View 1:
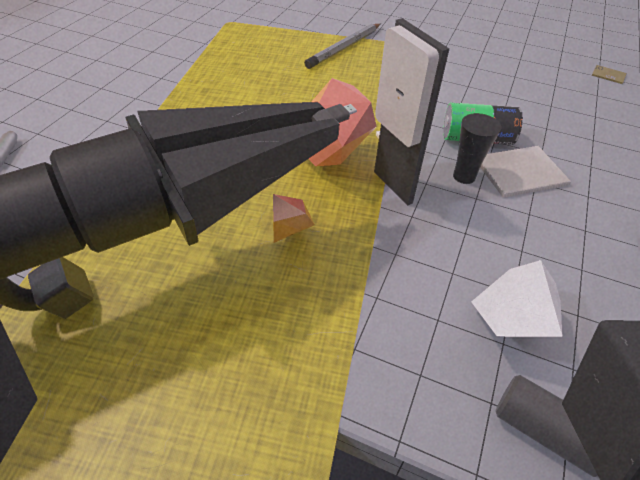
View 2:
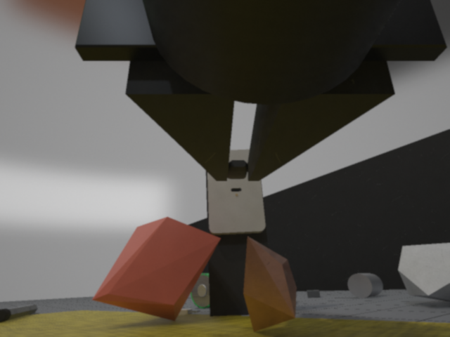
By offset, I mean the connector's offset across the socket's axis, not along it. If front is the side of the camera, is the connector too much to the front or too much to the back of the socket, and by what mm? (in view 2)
Too much to the front, 3 mm.

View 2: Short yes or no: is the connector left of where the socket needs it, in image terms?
Yes

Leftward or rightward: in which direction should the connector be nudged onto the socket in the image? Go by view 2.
Rightward
